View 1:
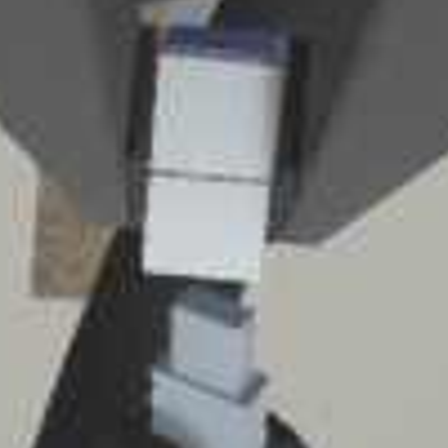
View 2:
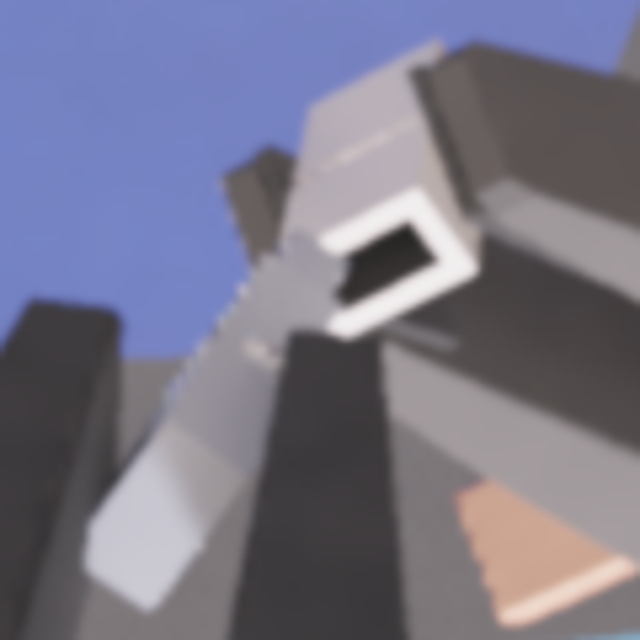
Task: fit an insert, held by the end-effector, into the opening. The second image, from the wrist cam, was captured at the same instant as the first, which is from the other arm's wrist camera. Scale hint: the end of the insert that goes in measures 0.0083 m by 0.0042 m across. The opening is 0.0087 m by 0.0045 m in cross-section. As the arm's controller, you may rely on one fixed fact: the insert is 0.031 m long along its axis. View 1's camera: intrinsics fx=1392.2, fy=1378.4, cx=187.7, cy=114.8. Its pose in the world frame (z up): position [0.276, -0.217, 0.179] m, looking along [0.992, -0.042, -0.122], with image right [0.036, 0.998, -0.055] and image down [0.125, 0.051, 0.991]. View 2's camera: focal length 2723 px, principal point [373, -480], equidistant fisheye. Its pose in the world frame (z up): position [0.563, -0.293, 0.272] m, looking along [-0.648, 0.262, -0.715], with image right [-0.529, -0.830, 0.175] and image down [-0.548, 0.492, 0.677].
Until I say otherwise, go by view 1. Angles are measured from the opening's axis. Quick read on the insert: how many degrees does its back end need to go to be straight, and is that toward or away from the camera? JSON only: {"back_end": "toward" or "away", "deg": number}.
{"back_end": "toward", "deg": 9}
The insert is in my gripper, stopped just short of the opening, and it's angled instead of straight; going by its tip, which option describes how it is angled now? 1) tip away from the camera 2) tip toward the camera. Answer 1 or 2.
2
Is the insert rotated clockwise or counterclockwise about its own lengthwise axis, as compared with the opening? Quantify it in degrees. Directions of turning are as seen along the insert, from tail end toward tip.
26 degrees counterclockwise
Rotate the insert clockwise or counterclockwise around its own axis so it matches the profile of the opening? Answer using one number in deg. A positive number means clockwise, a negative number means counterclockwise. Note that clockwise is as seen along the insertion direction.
26
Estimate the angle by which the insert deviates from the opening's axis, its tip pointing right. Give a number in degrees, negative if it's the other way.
-3
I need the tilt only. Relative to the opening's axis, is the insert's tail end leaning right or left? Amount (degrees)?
3 degrees right
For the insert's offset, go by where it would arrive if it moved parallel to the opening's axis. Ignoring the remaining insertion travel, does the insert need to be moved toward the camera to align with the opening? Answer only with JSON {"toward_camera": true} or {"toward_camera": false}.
{"toward_camera": true}
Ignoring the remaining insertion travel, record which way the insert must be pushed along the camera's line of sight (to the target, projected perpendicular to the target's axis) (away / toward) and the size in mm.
Toward, 6 mm
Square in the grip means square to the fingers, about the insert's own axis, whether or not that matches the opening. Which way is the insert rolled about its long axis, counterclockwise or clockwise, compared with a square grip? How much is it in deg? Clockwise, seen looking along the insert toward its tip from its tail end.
27 degrees clockwise
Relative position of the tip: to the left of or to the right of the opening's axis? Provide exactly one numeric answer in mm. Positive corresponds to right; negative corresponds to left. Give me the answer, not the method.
2
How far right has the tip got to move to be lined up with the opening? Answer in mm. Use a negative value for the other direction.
-2
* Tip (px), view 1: [214, 307]
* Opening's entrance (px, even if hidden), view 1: [202, 258]
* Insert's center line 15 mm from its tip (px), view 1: [209, 406]
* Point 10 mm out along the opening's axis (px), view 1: [194, 340]
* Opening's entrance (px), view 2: [375, 266]
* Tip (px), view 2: [292, 286]
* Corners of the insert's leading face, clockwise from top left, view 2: [297, 226], [348, 260], [286, 345], [236, 312]
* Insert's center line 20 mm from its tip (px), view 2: [211, 425]
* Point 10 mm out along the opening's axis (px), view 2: [363, 344]
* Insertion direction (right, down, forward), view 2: [0.08, -0.27, 0.96]
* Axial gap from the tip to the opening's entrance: 9 mm
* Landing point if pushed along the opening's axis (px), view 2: [307, 215]
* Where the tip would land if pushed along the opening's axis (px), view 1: [222, 232]
